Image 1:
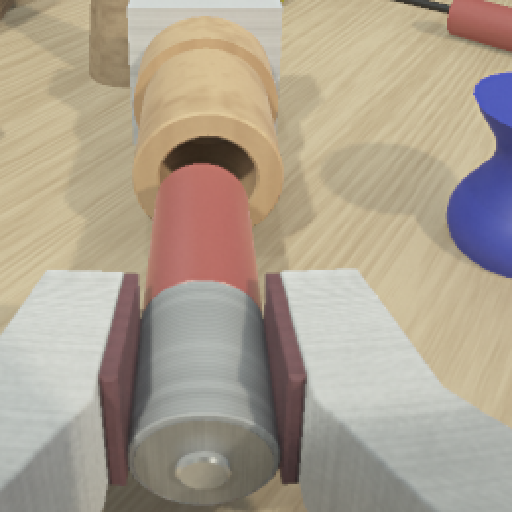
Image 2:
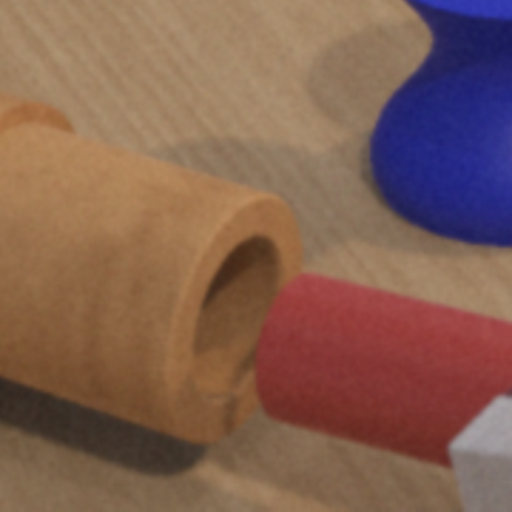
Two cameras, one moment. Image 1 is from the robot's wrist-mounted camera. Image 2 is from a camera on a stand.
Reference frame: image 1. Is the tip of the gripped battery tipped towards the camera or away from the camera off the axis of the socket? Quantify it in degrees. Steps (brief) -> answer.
If it were straight, the gripped battery would be seen about 34° from end-on
It's seen about 30° from end-on
Its rear end leans 34 - 30 = 4° towards the camera, so its tip points away from the camera
=> 4° away
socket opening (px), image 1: [208, 180]
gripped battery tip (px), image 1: [201, 204]
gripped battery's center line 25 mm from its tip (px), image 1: [202, 305]
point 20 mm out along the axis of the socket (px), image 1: [210, 257]
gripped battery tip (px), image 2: [292, 346]
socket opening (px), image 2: [239, 319]
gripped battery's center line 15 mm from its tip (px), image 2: [429, 381]
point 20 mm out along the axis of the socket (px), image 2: [420, 379]
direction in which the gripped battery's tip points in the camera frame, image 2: [-0.84, -0.12, 0.53]
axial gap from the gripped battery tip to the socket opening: 6.7 mm
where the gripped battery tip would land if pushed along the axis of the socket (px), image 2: [233, 326]
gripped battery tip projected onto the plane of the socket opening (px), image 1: [201, 181]
